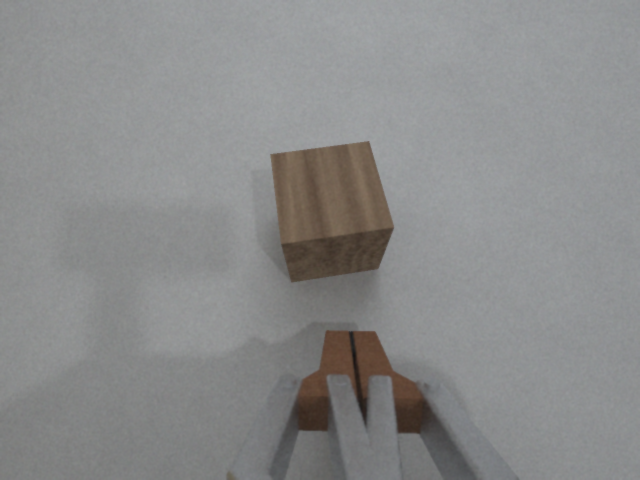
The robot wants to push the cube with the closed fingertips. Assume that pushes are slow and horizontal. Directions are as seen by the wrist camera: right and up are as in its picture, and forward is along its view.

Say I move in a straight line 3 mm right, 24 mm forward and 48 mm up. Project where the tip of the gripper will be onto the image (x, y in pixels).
(353, 227)

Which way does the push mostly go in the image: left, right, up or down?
up

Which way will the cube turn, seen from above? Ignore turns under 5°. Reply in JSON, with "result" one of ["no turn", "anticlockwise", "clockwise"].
{"result": "anticlockwise"}

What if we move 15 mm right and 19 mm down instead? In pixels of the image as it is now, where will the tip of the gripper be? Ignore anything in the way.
(387, 390)

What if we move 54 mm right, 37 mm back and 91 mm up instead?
(545, 74)
